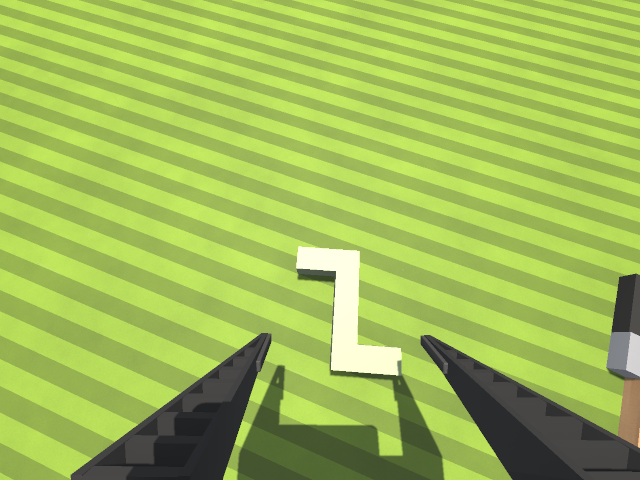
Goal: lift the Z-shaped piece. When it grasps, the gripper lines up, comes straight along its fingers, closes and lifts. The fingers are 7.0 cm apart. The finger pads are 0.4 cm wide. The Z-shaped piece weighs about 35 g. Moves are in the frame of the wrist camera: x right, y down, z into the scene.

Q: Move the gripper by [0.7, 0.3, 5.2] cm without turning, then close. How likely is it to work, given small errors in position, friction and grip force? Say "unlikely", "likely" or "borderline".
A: borderline

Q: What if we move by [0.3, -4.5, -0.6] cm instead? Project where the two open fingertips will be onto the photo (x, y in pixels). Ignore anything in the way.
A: [276, 242] and [432, 244]

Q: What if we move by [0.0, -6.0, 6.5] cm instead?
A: [287, 220] and [386, 221]

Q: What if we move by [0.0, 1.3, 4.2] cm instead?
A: [283, 335] and [395, 336]
